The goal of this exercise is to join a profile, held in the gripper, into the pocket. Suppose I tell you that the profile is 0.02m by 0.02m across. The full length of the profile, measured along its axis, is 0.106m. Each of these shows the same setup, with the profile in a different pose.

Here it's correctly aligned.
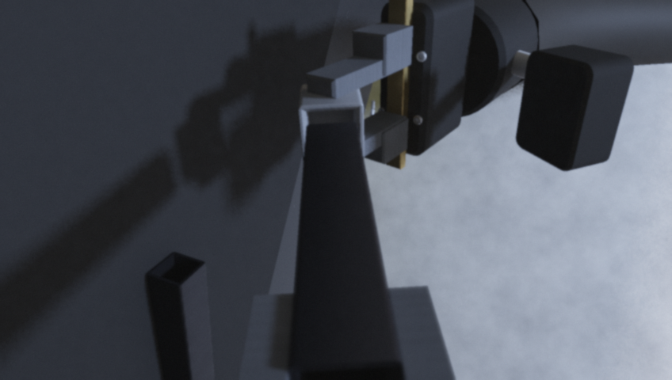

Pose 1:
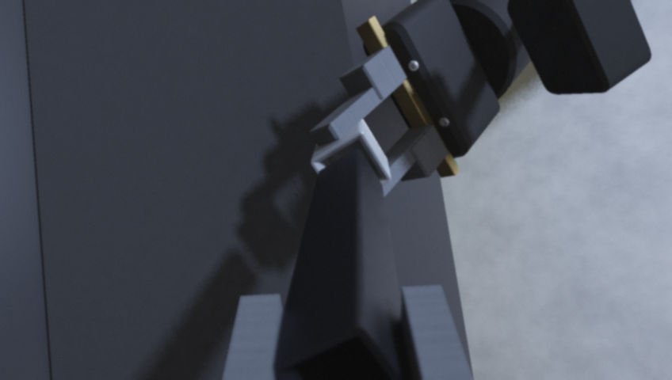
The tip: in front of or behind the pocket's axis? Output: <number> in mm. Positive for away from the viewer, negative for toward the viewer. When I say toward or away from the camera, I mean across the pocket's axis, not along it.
0.0
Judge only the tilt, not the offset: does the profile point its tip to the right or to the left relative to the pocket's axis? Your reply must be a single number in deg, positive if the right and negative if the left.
0
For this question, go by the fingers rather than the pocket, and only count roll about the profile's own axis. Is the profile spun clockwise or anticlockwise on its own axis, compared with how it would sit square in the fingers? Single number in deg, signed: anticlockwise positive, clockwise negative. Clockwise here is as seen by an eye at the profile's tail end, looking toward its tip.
29
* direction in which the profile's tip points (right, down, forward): [0.05, -0.37, 0.93]

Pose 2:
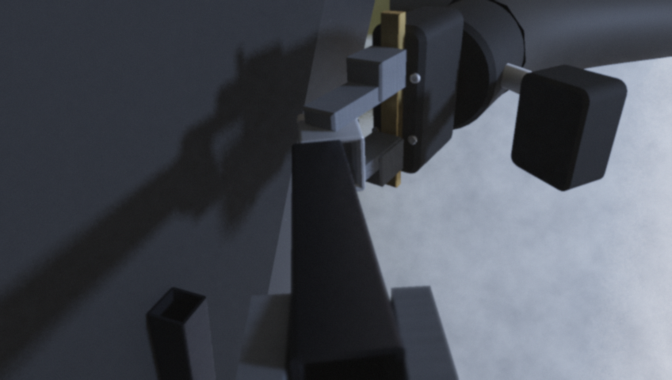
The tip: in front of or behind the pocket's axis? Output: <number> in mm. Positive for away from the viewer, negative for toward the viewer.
-3.7
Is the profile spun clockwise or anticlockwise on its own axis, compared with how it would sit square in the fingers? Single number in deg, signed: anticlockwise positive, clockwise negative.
0
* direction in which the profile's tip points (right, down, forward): [-0.09, -0.44, 0.89]

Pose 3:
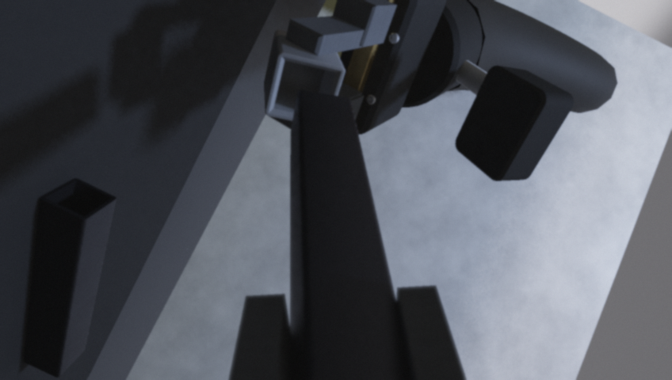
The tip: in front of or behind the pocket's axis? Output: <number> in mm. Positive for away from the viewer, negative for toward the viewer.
5.5
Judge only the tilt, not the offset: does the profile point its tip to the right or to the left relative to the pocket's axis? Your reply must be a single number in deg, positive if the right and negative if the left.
5
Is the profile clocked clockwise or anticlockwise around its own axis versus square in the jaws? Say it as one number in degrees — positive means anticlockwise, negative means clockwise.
-15
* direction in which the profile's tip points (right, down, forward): [-0.08, -0.64, 0.76]

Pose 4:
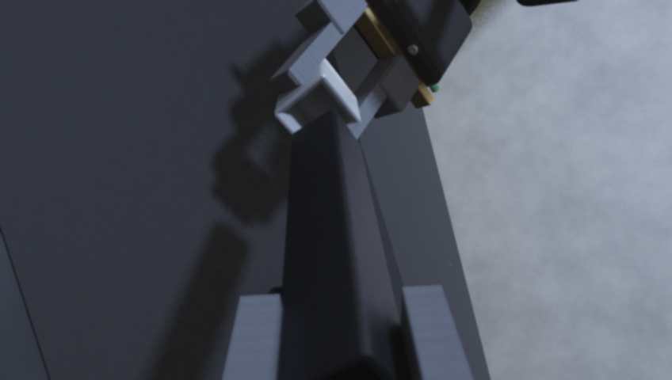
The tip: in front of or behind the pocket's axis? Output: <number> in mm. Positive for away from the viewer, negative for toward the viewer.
4.4
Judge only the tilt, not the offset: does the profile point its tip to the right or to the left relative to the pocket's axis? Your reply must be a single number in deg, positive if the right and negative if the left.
-2
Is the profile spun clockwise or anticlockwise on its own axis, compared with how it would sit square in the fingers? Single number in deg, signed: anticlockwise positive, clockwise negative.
30
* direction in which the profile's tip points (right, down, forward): [-0.06, -0.55, 0.83]

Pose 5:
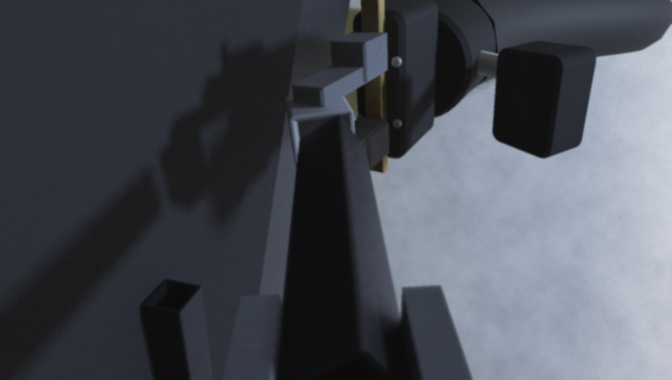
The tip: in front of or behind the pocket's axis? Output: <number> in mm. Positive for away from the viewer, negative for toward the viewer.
-2.4
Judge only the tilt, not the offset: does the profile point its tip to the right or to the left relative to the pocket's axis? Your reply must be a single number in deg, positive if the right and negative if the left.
8
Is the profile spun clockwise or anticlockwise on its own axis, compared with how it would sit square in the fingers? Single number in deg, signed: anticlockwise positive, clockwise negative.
31
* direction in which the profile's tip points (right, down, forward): [-0.03, -0.52, 0.85]

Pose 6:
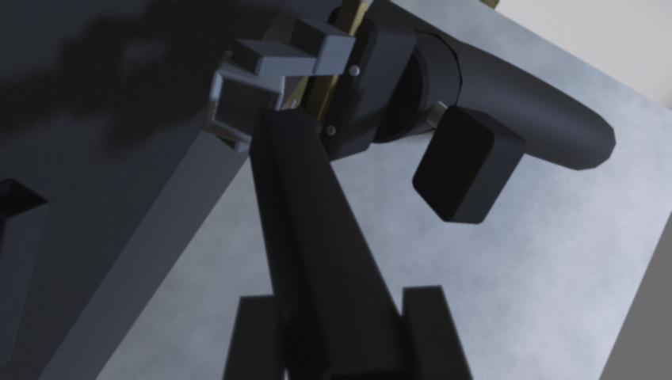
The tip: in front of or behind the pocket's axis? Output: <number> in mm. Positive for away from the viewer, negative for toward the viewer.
2.7
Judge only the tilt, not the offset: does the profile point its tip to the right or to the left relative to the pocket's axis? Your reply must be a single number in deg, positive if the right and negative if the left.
-11
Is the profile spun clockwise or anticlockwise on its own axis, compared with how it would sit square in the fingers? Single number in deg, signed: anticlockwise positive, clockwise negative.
-21
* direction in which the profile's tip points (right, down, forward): [-0.25, -0.57, 0.78]

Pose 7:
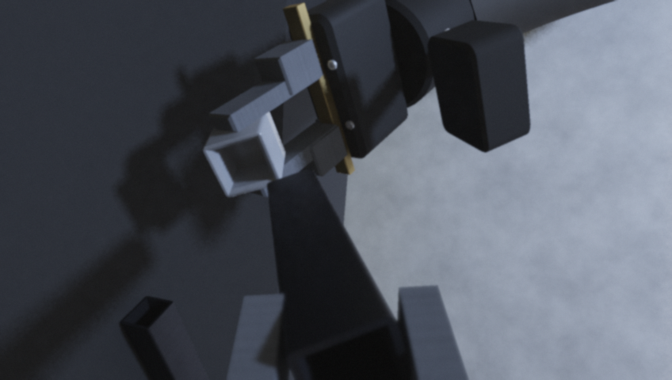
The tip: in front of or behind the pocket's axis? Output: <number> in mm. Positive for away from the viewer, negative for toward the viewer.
0.7
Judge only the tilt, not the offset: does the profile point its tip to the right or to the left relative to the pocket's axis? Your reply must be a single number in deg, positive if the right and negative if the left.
-5
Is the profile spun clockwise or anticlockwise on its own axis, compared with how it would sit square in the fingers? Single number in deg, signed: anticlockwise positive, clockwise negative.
14
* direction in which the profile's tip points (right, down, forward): [-0.19, -0.29, 0.94]
